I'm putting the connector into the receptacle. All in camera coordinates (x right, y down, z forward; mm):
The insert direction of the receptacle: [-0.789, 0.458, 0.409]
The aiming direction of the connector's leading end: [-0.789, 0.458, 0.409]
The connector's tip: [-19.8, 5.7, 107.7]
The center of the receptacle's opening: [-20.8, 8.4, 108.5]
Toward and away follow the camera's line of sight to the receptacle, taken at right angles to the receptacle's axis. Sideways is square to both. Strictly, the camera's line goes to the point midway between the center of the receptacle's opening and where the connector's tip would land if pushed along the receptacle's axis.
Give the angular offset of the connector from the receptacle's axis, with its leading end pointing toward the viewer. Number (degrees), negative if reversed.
0
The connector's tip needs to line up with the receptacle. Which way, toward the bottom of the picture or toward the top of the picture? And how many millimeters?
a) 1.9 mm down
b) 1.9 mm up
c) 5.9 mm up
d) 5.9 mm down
a
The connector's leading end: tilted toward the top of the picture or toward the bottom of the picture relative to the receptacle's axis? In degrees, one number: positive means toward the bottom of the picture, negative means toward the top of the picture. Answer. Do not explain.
0
